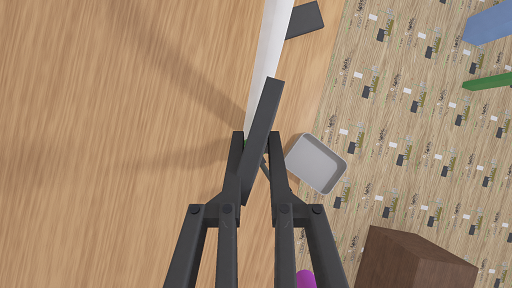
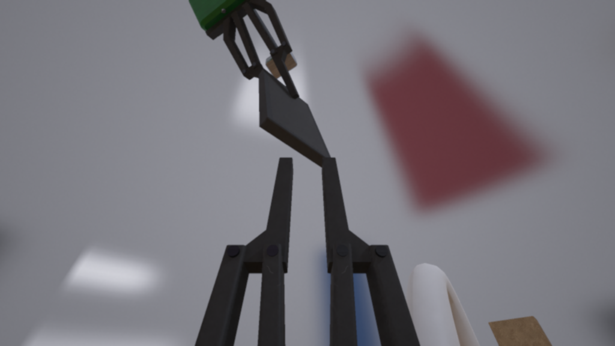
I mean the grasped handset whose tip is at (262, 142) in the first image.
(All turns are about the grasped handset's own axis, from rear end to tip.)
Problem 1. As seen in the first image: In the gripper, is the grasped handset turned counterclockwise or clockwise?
Clockwise
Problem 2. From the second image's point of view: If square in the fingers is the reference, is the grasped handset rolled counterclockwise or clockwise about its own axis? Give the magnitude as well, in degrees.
Counterclockwise, 18 degrees
